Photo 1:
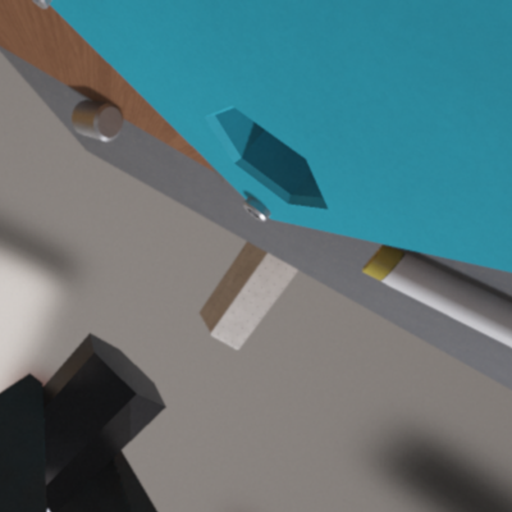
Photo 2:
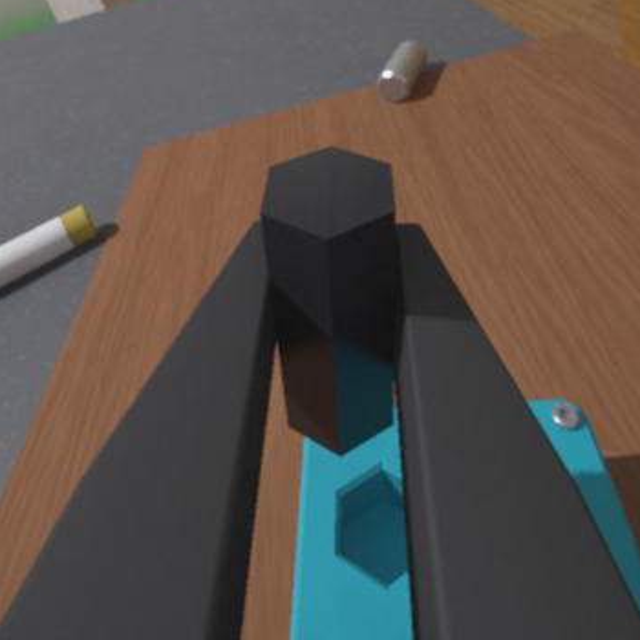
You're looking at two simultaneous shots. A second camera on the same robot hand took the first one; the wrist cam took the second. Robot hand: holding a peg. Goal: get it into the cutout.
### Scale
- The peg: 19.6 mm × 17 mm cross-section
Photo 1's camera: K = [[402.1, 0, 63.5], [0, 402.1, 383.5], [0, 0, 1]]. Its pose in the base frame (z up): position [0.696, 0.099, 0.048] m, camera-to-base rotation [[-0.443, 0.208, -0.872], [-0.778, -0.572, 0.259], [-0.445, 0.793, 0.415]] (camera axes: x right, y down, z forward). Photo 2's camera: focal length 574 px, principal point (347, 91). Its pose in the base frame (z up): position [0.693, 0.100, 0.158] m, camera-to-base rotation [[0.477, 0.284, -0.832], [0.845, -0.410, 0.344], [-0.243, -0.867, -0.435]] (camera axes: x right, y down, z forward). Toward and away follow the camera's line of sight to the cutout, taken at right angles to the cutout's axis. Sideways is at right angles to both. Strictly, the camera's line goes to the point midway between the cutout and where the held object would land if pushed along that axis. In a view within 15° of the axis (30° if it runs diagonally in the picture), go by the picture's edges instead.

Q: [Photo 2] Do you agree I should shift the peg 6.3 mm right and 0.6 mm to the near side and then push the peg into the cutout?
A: Yes. It's already straight, so go ahead.
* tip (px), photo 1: (127, 368)
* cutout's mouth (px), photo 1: (263, 161)
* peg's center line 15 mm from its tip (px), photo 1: (75, 423)
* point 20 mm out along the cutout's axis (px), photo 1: (167, 273)
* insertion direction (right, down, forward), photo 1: [0.60, -0.71, -0.37]
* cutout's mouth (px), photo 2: (385, 520)
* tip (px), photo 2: (341, 397)
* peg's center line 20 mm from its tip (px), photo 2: (336, 314)
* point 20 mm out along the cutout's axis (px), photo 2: (382, 458)
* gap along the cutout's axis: 37.0 mm
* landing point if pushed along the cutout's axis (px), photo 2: (353, 519)
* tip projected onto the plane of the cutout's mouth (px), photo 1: (291, 190)
